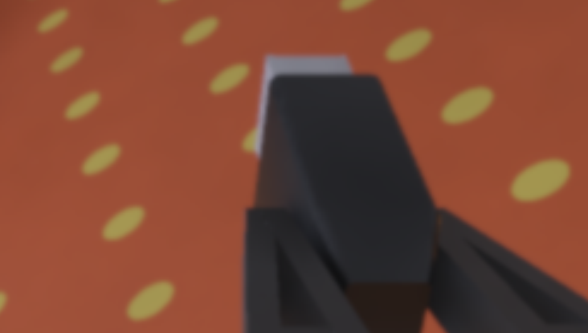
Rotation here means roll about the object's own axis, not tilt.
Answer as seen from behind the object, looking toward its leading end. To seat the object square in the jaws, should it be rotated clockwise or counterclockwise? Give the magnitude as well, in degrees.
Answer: 0°
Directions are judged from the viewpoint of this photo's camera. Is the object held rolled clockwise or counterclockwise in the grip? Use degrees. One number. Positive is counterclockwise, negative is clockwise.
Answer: 0
